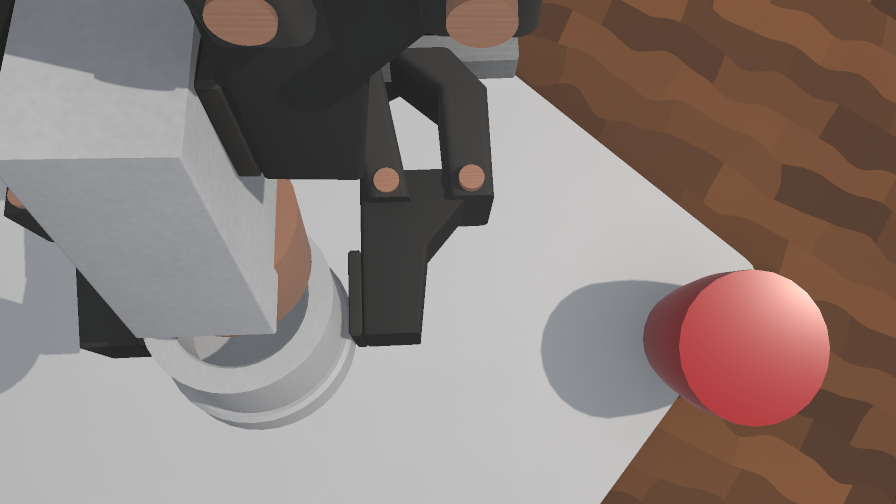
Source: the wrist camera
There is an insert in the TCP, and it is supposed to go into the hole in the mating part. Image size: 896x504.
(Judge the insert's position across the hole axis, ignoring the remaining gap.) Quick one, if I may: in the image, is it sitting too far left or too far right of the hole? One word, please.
right
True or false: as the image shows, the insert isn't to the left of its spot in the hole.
True
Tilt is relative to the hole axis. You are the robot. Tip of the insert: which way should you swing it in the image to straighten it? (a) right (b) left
a
